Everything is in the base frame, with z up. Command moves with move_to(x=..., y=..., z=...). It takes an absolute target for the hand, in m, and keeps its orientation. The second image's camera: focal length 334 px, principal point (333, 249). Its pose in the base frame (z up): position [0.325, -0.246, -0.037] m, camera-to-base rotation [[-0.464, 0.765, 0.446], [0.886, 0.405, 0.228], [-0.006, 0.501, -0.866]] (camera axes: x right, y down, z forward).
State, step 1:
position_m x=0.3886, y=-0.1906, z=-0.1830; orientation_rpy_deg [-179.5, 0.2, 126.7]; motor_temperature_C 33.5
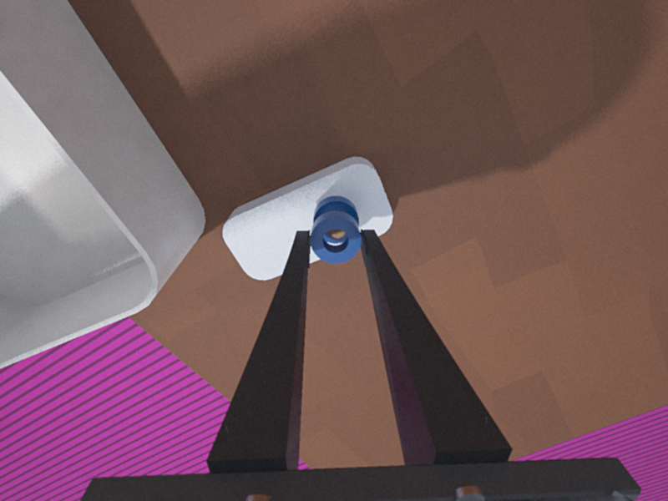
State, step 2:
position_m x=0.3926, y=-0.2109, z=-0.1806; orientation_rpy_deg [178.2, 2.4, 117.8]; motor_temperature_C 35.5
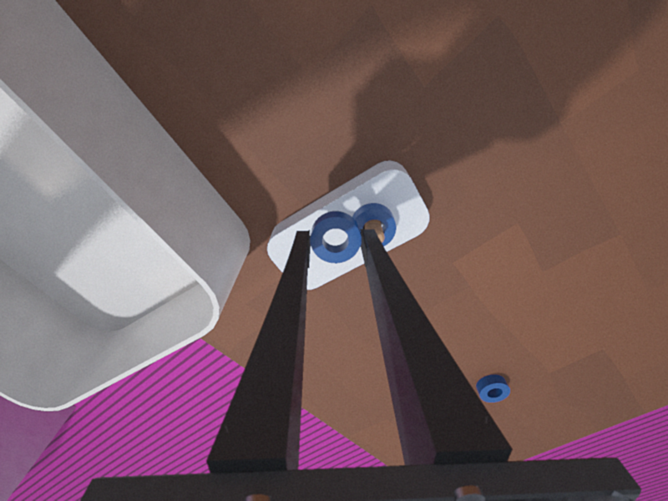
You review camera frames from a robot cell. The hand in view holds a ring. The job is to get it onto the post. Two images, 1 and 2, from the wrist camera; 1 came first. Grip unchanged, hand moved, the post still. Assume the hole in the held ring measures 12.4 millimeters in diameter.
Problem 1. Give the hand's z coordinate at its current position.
-0.1806
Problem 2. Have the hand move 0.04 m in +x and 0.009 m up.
move_to(x=0.4326, y=-0.2109, z=-0.1716)
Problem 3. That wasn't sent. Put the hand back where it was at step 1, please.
move_to(x=0.3886, y=-0.1906, z=-0.1830)
